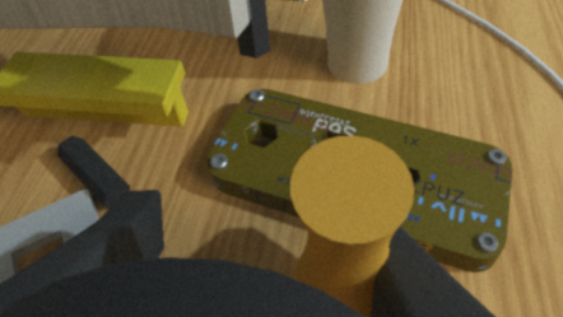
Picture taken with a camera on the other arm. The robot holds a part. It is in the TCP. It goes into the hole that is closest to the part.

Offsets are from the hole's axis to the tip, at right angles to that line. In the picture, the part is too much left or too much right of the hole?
Too much right
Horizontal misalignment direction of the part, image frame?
right
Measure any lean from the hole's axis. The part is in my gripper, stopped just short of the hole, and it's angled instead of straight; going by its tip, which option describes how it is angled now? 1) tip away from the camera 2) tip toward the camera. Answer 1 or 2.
2
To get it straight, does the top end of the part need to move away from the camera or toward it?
Toward
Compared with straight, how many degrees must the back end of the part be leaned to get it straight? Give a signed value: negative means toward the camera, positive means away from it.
-6°
